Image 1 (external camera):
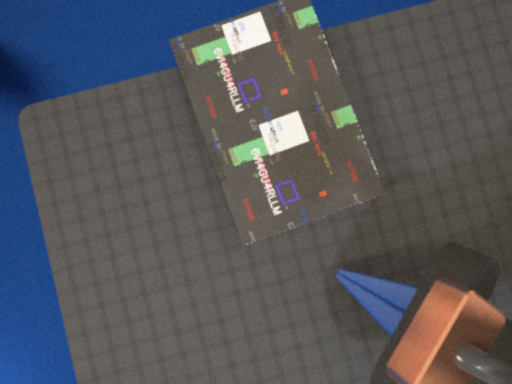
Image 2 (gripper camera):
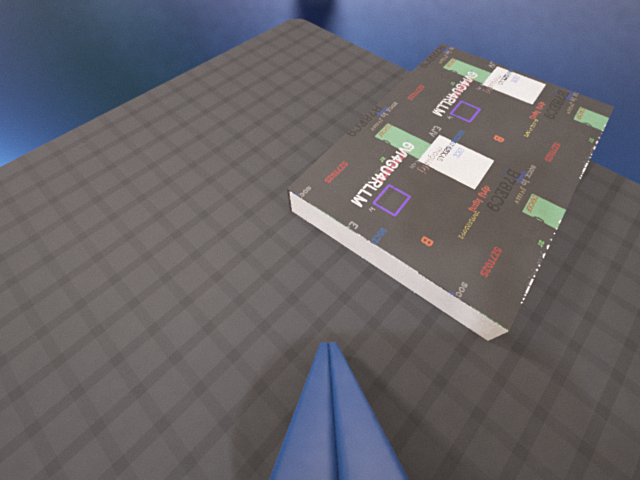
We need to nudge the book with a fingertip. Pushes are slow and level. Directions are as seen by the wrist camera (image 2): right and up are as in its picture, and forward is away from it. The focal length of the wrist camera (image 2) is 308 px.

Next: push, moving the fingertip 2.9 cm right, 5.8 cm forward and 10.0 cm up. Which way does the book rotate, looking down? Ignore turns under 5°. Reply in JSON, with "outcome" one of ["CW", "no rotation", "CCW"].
{"outcome": "CW"}
